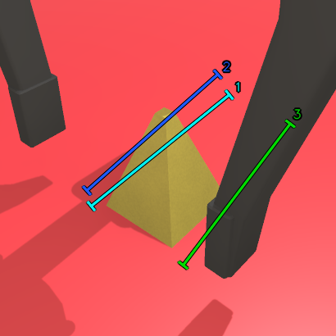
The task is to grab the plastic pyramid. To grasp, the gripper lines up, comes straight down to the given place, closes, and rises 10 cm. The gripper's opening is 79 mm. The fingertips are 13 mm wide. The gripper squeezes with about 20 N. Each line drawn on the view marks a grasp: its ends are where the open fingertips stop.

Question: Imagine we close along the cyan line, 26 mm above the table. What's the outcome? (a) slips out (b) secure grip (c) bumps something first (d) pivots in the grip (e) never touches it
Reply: b
